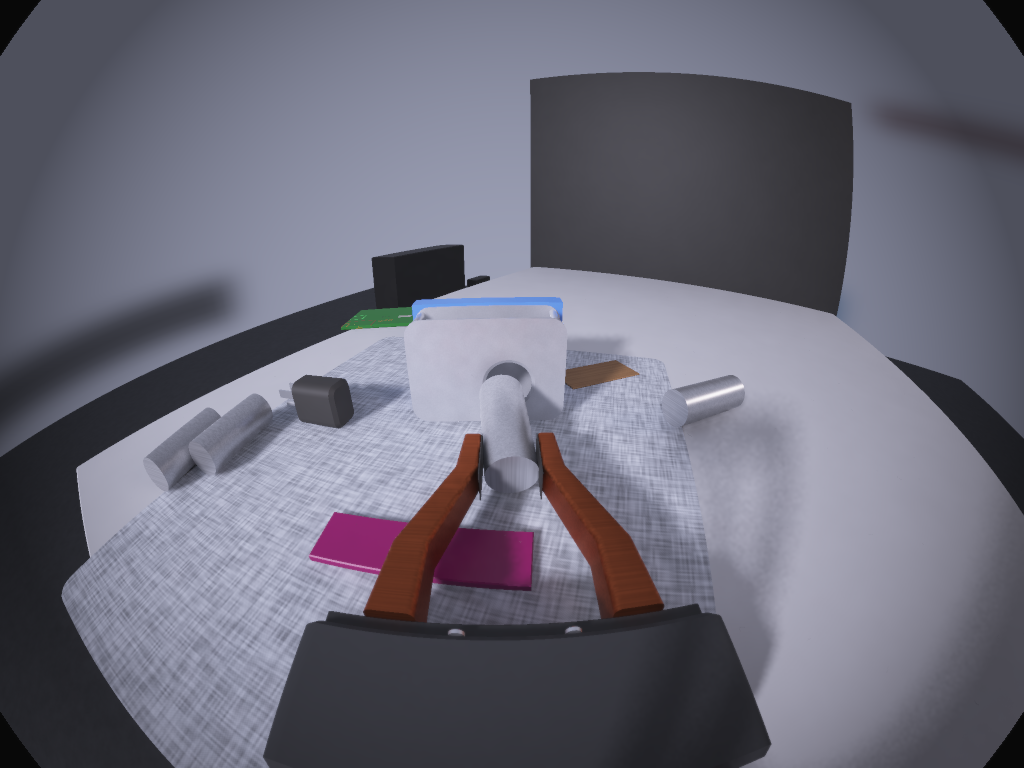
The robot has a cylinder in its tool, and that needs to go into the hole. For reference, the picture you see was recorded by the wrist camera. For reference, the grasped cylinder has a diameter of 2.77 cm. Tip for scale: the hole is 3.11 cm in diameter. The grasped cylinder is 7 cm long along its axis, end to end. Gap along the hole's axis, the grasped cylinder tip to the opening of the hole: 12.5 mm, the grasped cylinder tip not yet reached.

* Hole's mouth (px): (508, 384)
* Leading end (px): (501, 392)
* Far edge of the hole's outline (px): (508, 404)
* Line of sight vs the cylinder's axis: 36 degrees
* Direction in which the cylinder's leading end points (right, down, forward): [-0.10, -0.57, 0.82]
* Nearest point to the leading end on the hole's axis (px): (508, 392)
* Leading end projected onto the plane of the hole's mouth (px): (501, 384)
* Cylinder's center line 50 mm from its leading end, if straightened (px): (500, 436)

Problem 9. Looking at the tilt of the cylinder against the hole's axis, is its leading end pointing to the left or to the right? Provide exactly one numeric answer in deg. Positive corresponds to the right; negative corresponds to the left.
-5

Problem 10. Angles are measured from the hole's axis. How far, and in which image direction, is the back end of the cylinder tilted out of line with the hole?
5° to the right

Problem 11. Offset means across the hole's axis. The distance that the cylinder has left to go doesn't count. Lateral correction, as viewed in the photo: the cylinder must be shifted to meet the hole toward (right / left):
Right

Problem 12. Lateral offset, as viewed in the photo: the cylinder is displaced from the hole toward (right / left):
Left

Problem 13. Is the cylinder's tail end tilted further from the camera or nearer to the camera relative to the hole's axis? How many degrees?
Further, 9 degrees
